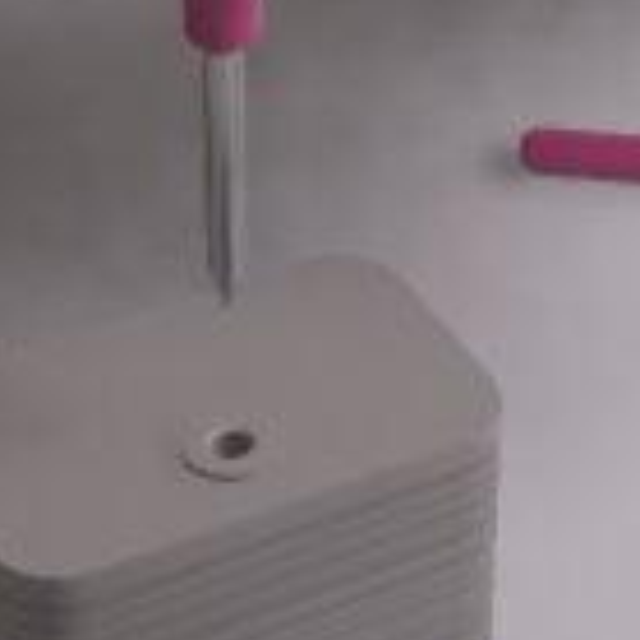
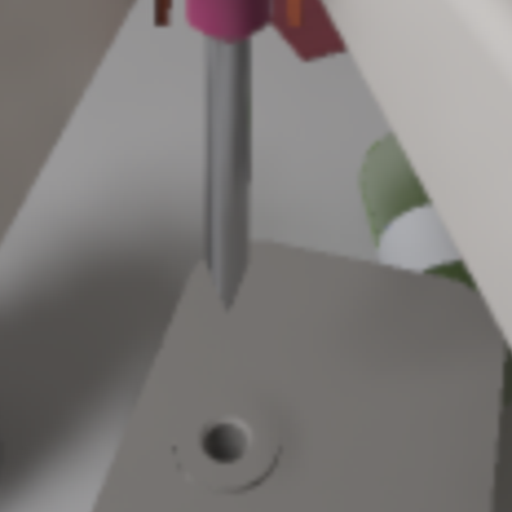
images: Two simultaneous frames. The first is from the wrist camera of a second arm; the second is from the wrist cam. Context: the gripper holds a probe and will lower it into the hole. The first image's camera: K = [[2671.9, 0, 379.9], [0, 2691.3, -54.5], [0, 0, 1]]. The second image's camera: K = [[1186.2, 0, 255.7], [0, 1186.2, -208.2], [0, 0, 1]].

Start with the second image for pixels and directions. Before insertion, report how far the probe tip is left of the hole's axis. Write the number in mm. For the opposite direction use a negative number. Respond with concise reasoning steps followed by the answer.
Bottom at [227, 309], hole at [226, 439]
Gap along the axis ≈ 20.4 mm
Pushed straight in, it lands at [226, 438]
Its miss has a component of 0.3 px right
Scale that way ≈ 8.37 px/mm
Offset = 0.3 / 8.37 = 0.0 mm
Final answer: 0.0
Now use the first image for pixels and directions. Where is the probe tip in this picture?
[227, 309]
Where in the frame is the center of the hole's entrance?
[230, 441]
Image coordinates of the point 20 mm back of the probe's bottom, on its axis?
[224, 172]
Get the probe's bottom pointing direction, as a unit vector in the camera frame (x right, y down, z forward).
[-0.01, 0.87, 0.49]
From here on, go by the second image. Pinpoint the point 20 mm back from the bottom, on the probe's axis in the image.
[228, 167]
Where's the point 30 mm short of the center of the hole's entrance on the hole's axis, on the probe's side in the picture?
[227, 243]
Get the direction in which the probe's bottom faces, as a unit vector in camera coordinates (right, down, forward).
[-0.01, 0.92, 0.38]
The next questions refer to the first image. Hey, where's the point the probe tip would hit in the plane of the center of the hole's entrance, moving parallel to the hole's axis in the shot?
[230, 441]
